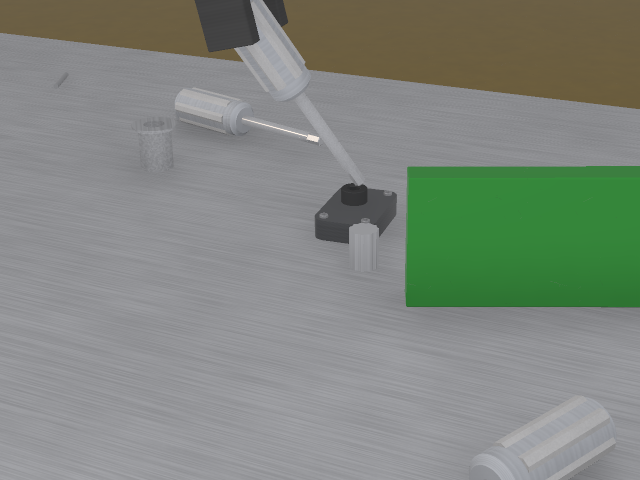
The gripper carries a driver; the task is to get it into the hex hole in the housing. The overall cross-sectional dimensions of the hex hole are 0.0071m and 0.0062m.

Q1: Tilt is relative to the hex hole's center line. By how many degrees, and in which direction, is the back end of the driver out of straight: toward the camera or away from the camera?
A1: 13°, toward the camera
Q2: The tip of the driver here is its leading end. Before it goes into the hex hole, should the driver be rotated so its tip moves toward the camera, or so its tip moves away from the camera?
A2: It should be rotated so its tip moves toward the camera.
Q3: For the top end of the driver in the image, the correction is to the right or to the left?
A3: right
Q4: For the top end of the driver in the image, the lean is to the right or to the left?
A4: left
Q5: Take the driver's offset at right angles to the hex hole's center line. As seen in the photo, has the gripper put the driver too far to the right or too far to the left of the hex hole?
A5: It has put it too far to the right.
